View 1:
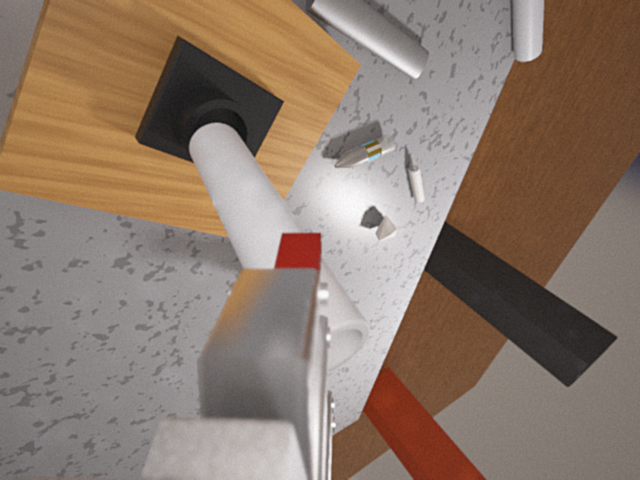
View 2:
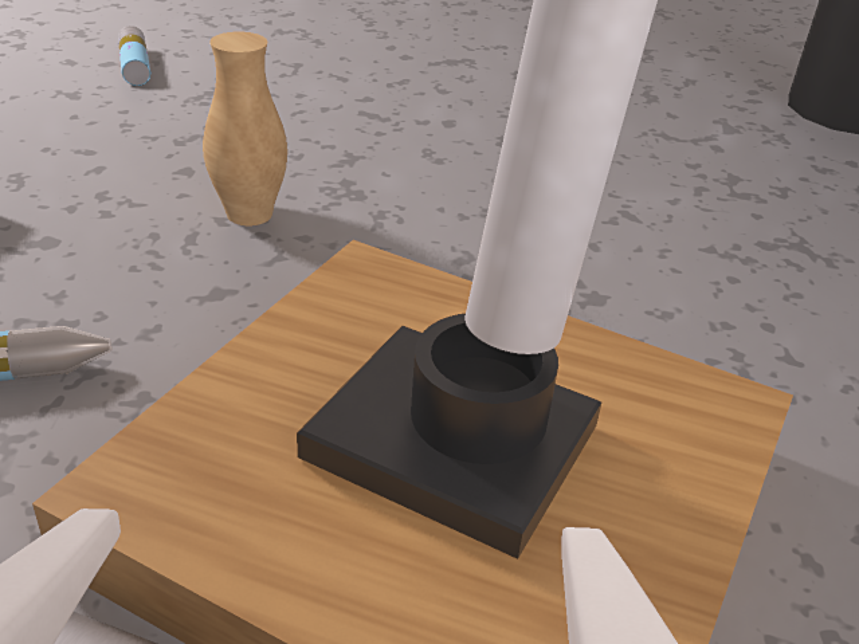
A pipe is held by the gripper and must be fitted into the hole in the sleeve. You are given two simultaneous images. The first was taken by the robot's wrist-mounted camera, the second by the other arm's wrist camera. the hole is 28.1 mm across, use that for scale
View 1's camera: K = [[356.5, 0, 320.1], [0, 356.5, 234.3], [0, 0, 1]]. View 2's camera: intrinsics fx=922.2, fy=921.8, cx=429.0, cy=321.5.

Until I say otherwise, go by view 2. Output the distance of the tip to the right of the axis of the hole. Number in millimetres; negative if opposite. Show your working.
Tip at (513, 325), hole at (486, 355)
Gap along the axis ≈ 8.5 mm
Pushed straight in, it lands at (509, 352)
Its miss has a component of 21.9 px to the right
Scale that way ≈ 3.99 px/mm
Offset = 21.9 / 3.99 = 5.5 mm
So: 5.5
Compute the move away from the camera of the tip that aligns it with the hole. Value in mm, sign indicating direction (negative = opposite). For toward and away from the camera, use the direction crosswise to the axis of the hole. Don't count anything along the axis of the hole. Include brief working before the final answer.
View 2: tip at (513, 325), hole at (486, 355)
View 1: tip at (216, 147), hole at (220, 136)
Let g be the gap along the axis, d the offset away from view 2's camera, and s the offset to the right in view 2
s ≈ 5.5 mm
In view 2 it looks 8.1 mm out along the axis: 0.78 g + 0.62 d - 0.01 s = 8.1
In view 1 it looks 5.3 mm across the axis (down is positive): 0.77 d + 0.64 s = 5.3
Solving: g = 8.6 mm, d = 2.3 mm
So: -2.3
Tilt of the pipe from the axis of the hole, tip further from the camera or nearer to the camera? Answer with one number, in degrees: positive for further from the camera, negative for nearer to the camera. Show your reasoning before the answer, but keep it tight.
If it were straight, the pipe would be seen about 54° from end-on
It's seen about 59° from end-on
Its tail end leans 59 - 54 = 5° further from the camera, so its tip points nearer to the camera
So: -5
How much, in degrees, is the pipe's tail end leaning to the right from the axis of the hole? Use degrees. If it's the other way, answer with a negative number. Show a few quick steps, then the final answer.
Tip at (513, 325)
50 mm back along its center line: (561, 134)
If it were straight, that would be at (540, 140)
The difference has a component of 19.9 px to the right
At about 4.65 px/mm, that's 19.9 / 4.65 = 4.3 mm
Its tail end leans asin(4.3 / 50) = 5° that way, so its tip points to the left
So: 5
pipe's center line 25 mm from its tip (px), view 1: (231, 175)
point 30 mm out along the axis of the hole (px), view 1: (246, 161)
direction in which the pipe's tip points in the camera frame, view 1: [-0.46, -0.63, 0.63]
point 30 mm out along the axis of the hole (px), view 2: (499, 254)
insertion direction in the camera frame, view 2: [-0.06, 0.80, 0.60]
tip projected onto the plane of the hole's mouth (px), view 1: (209, 140)
